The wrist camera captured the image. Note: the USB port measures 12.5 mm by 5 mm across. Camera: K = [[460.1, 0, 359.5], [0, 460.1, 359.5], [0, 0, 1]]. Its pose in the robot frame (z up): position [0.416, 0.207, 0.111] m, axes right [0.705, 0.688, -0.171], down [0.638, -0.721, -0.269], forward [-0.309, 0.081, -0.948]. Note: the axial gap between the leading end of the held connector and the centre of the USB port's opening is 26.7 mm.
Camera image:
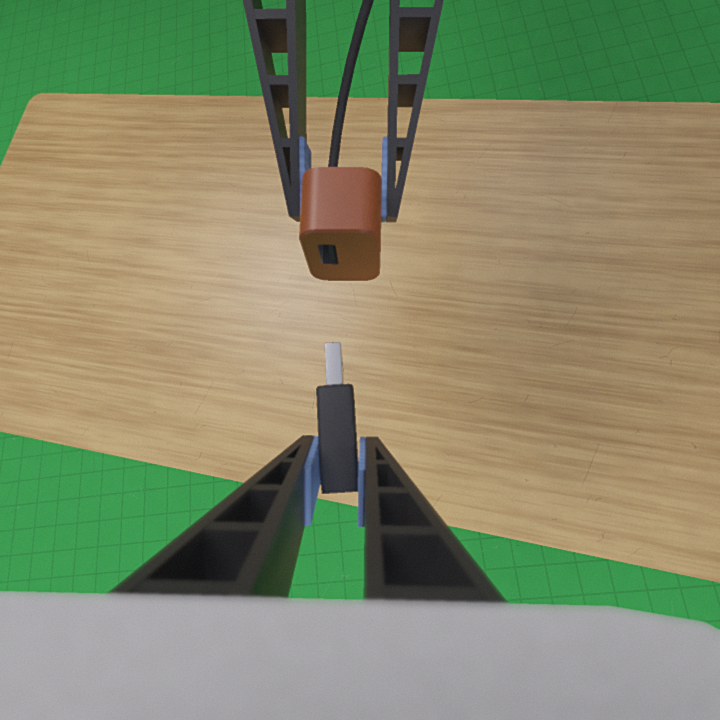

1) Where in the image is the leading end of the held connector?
(333, 347)
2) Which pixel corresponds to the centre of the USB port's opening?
(328, 254)
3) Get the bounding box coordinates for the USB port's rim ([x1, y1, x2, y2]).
[317, 244, 338, 264]
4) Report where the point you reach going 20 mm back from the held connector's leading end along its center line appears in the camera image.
(337, 417)
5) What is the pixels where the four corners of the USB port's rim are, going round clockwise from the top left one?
(317, 244), (335, 244), (338, 264), (322, 264)
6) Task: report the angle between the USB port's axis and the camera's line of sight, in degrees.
64
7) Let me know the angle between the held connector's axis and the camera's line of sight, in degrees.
75
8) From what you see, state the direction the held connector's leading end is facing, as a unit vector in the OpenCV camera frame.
[-0.06, -0.97, 0.24]
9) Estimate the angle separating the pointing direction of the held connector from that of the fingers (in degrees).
67
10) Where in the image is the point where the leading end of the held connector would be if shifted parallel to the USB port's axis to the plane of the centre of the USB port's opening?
(336, 261)
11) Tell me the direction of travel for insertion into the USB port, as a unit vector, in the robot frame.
[-0.68, 0.74, 0.04]
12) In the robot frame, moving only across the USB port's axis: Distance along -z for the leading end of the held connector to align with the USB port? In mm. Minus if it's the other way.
-4.6
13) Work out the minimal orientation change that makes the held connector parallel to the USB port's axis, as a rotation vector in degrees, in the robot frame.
[0, 0, -5]
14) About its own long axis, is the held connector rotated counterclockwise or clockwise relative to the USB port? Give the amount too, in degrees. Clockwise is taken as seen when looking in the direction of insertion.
1 degree clockwise
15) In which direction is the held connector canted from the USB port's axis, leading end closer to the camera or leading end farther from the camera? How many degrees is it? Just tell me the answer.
1 degree farther
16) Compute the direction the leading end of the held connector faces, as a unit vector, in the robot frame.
[-0.74, 0.68, 0.05]
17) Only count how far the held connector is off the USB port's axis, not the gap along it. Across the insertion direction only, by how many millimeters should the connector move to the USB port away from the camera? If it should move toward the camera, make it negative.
-4.1 mm
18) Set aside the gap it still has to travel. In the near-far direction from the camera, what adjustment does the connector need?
Move it nearer the camera.
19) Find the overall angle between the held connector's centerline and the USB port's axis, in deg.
5
